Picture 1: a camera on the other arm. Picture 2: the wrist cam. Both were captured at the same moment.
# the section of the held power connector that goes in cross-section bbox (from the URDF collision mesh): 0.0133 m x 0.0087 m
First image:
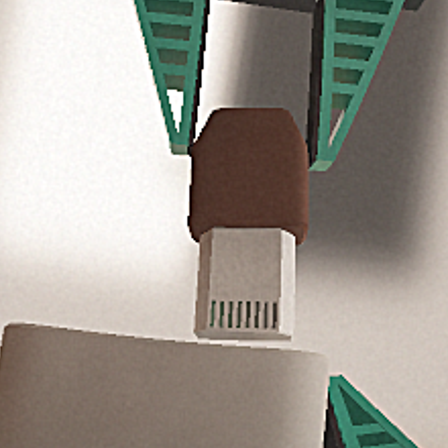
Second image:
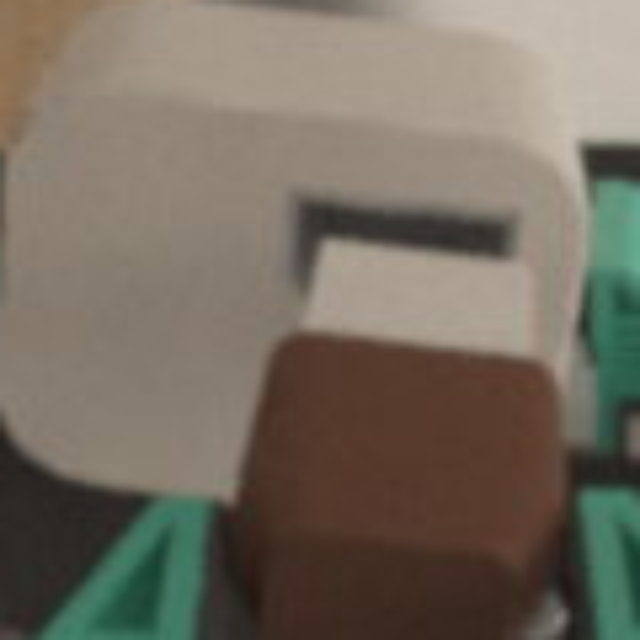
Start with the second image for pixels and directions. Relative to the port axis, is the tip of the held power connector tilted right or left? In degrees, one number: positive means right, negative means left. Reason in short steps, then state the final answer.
Tip at (419, 310)
30 mm back along its center line: (389, 581)
If it were straight, that would be at (413, 596)
The difference has a component of 23.8 px left
At about 20.34 px/mm, that's 23.8 / 20.34 = 1.2 mm
Its rear end leans asin(1.2 / 30) = 2° that way, so its tip points right
So: 2
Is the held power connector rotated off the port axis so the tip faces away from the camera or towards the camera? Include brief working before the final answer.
Tip at (419, 310)
30 mm back along its center line: (389, 581)
If it were straight, that would be at (413, 596)
The difference has a component of 14.4 px towards the camera
At about 15.34 px/mm, that's 14.4 / 15.34 = 0.9 mm
Its rear end leans asin(0.9 / 30) = 2° that way, so its tip points away from the camera
So: away
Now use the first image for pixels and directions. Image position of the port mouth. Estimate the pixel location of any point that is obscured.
(228, 359)
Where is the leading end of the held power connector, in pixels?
(243, 336)
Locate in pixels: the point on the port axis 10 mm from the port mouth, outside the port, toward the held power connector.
(235, 288)
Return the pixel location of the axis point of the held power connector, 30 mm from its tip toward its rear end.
(250, 134)
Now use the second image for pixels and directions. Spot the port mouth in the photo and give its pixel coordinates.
(395, 271)
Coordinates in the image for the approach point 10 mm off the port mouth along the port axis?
(392, 347)
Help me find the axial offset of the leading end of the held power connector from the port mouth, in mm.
3.2 mm
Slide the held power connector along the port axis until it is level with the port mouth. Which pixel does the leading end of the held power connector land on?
(419, 286)
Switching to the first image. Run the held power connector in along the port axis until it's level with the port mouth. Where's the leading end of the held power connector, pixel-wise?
(241, 360)
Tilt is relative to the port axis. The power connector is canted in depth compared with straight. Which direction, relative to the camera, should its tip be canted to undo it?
Away from the camera
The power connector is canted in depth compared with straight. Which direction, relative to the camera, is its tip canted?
Toward the camera
